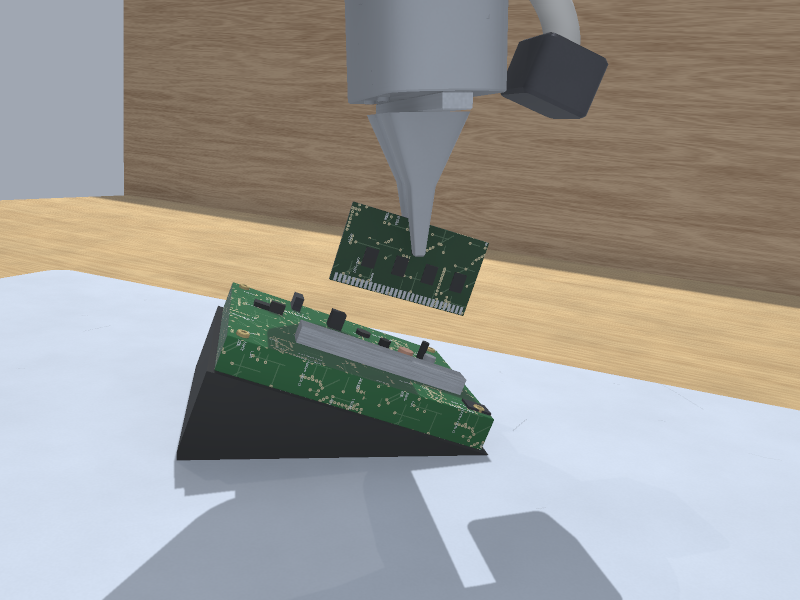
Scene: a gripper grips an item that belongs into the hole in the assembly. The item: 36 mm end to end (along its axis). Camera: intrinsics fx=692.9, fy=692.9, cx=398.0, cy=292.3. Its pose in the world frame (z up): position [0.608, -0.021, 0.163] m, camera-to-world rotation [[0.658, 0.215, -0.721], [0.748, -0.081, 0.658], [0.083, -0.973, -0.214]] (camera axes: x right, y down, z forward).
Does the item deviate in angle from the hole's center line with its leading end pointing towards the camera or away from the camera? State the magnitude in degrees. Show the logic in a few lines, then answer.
If it were straight, the item would be seen about 82° from end-on
It's seen about 78° from end-on
Its tail end leans 82 - 78 = 4° towards the camera, so its leading end points away from the camera
Final answer: 4° away

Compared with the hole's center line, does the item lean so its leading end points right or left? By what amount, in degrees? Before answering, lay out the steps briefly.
Leading end at (397, 297)
10 mm back along its center line: (404, 277)
If it were straight, that would be at (405, 277)
The difference has a component of 1.4 px left
At about 2.24 px/mm, that's 1.4 / 2.24 = 0.6 mm
Its tail end leans asin(0.6 / 10) = 3° that way, so its leading end points right
Final answer: 3° right

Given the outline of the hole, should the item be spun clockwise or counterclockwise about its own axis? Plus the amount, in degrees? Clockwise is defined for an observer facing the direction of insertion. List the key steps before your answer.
Across its leading end, its midline runs from (331, 279) to (460, 315)
Matched to the hole, that would run from (331, 279) to (460, 315)
So it's rolled about 0°
Final answer: 0°

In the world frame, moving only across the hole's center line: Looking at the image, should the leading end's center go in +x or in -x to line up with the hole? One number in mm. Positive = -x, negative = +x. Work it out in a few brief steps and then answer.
Move right ≈ 3.4 mm, along [0.70, 0.66, -0.29]
Move away from the camera ≈ -30.6 mm, along [-0.70, 0.71, -0.08]
x: 3.4 × 0.7 + -30.6 × -0.7 = 23.8 mm
Final answer: -23.8

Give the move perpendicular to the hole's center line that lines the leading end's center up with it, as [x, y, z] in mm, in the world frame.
[23.9, -19.4, 1.6]

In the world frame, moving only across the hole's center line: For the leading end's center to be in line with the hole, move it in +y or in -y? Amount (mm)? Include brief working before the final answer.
Move right ≈ 3.4 mm, along [0.70, 0.66, -0.29]
Move away from the camera ≈ -30.6 mm, along [-0.70, 0.71, -0.08]
y: 3.4 × 0.66 + -30.6 × 0.71 = -19.5 mm
Final answer: 19.5 mm -y

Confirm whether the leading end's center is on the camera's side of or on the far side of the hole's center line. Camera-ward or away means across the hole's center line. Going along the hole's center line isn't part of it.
Far side

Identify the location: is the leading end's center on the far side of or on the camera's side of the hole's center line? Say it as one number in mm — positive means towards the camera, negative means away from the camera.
-30.6

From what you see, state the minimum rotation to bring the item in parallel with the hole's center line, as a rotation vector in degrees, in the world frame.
[-5, 0, 1]
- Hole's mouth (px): (385, 350)
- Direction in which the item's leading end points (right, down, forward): [-0.31, 0.93, 0.19]
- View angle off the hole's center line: 77°
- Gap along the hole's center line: 17.4 mm
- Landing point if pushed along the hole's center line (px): (383, 333)
